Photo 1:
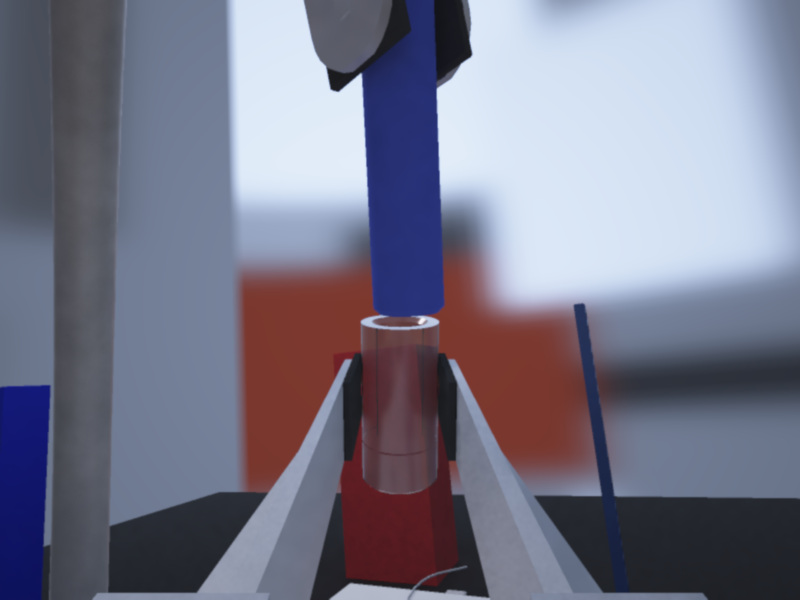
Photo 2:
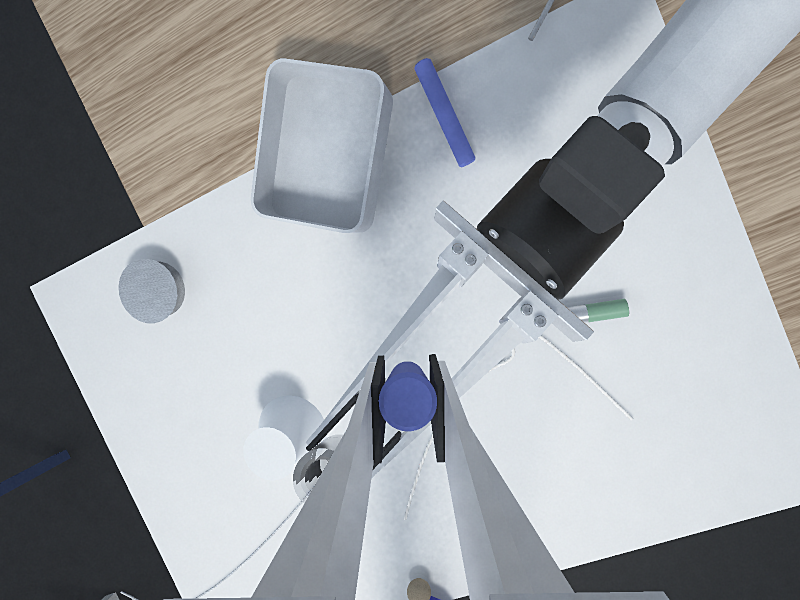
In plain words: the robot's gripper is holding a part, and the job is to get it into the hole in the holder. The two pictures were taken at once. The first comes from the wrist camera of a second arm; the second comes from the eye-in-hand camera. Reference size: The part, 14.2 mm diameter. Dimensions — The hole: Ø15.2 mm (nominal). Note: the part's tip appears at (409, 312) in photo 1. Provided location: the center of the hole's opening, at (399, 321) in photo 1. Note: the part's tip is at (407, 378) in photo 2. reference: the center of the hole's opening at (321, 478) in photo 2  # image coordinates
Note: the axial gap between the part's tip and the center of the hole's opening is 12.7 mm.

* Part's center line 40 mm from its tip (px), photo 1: (400, 106)
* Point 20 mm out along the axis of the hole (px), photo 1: (399, 258)
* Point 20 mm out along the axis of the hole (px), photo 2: (312, 489)
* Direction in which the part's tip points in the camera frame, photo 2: [0.01, 0.09, 1.00]
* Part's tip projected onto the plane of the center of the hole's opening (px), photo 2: (407, 378)
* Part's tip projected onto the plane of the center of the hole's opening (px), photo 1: (408, 373)

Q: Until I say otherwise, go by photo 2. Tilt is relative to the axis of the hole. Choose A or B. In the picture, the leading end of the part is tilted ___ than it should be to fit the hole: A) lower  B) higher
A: B

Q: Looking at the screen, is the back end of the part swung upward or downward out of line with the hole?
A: downward

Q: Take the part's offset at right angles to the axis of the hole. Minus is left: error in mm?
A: 36.9 mm

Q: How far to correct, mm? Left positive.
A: 36.9 mm

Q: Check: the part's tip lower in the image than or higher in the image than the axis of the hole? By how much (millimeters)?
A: Higher, 42.5 mm

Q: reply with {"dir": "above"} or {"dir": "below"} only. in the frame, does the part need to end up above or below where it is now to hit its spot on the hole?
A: {"dir": "below"}

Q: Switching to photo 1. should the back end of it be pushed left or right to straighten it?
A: right
